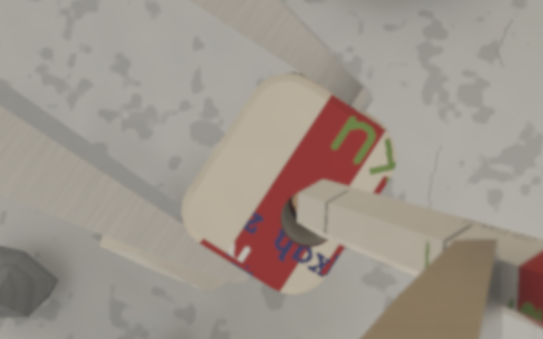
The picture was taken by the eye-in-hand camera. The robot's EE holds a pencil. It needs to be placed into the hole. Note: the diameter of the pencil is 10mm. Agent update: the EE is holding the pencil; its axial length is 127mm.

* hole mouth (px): (309, 218)
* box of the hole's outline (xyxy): [280, 190, 338, 247]
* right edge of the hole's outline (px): (338, 218)
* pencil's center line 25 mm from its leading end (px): (333, 211)
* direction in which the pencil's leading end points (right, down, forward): [-0.44, 0.03, 0.90]
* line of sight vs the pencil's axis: 16 deg
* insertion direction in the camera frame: [-0.14, 0.02, 0.99]

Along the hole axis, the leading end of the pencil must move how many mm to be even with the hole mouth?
Unclear when looking along the axis: probably 16 to 44 mm. A look from the side would settle it.
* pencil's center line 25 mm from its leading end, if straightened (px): (286, 214)
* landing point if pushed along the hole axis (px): (300, 183)

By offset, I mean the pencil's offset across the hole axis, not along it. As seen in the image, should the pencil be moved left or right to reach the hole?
Right

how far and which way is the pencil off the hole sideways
1.9 mm left

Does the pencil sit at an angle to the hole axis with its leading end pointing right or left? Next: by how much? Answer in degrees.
left, 18 deg

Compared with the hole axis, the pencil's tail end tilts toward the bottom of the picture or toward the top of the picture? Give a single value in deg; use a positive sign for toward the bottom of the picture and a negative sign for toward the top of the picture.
0

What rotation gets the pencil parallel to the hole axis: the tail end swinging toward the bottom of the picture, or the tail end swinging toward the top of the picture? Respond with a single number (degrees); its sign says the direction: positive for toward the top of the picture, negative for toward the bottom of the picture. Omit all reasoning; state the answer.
0

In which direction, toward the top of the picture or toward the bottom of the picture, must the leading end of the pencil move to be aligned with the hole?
down

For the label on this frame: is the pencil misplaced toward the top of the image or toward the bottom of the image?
Top
